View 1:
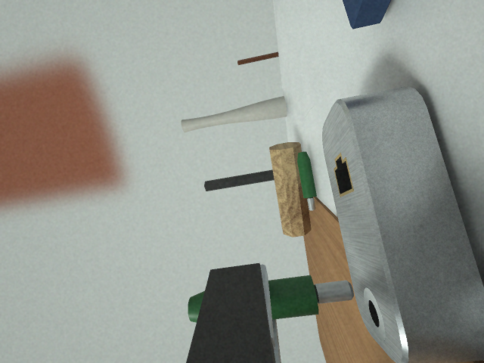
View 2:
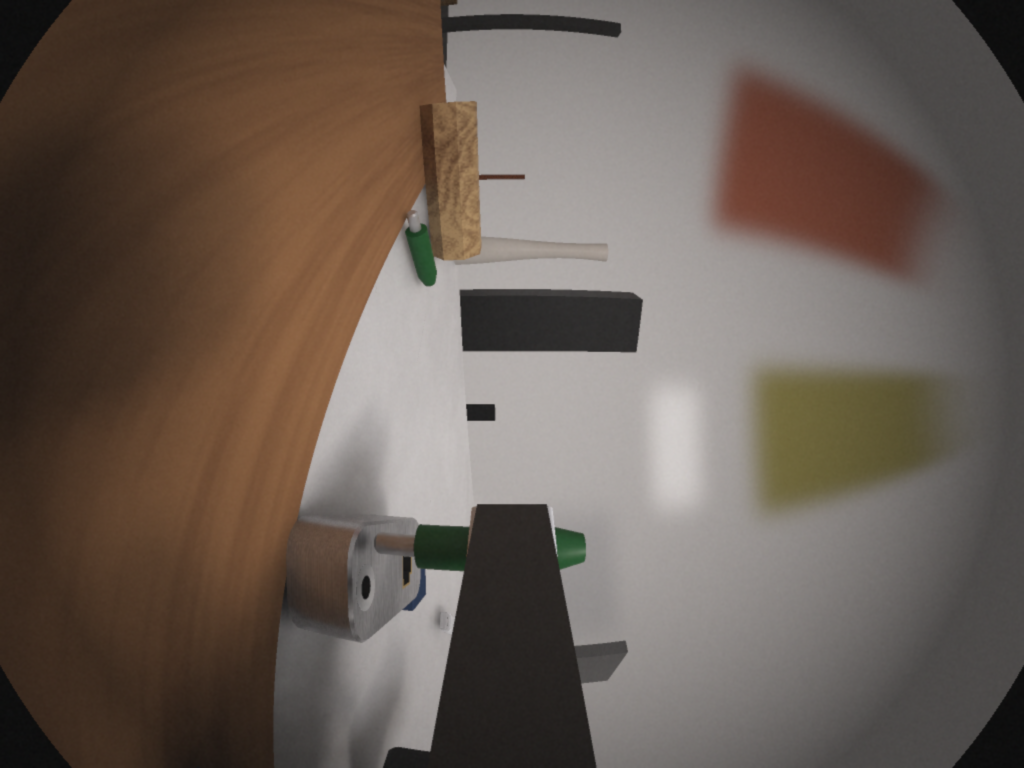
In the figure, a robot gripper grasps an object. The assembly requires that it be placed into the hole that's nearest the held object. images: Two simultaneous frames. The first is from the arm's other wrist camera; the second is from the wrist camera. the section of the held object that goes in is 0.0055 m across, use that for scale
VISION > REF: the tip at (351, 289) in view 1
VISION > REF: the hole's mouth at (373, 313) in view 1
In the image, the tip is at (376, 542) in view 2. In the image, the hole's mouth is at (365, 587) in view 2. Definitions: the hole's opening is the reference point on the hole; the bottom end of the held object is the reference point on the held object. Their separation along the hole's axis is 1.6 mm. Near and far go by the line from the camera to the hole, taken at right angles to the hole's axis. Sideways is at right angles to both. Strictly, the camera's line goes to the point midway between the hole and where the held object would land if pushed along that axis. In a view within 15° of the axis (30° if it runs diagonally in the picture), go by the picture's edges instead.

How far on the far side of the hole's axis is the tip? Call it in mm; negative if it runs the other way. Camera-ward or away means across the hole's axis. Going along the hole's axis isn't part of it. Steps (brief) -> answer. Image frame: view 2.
View 2: tip at (376, 542), hole at (365, 587)
View 1: tip at (351, 289), hole at (373, 313)
Let g be the gap along the axis, d the offset away from view 2's camera, and s the offset downward in view 2
s ≈ -11.6 mm
In view 2 it looks 1.6 mm out along the axis: 0.93 g + 0.37 d + 0.02 s = 1.6
In view 1 it looks -6.7 mm across the axis (down is positive): -0.87 d + 0.5 s = -6.7
Solving: g = 1.6 mm, d = 1.0 mm
Answer: 1.0
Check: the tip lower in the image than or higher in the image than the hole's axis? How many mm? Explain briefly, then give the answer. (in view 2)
Tip at (376, 542), hole at (365, 587)
Gap along the axis ≈ 1.6 mm
Pushed straight in, it lands at (370, 541)
Its miss has a component of 46.2 px up in the image
Scale that way ≈ 4.0 px/mm
Offset = 46.2 / 4.0 = 11.6 mm
Answer: Higher, 11.6 mm
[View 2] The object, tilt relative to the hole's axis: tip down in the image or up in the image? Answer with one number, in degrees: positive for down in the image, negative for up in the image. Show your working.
Tip at (376, 542)
30 mm back along its center line: (500, 549)
If it were straight, that would be at (500, 549)
The difference has a component of 0.0 px up in the image
At about 4.17 px/mm, that's 0.0 / 4.17 = 0.0 mm
Its back end leans asin(0.0 / 30) = 0° that way
Answer: 0
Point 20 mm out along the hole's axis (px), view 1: (294, 322)
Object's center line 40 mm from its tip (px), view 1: (220, 305)
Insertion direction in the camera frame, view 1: [0.98, -0.17, -0.10]
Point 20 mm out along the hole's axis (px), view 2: (448, 596)
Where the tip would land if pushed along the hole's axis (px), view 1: (356, 288)
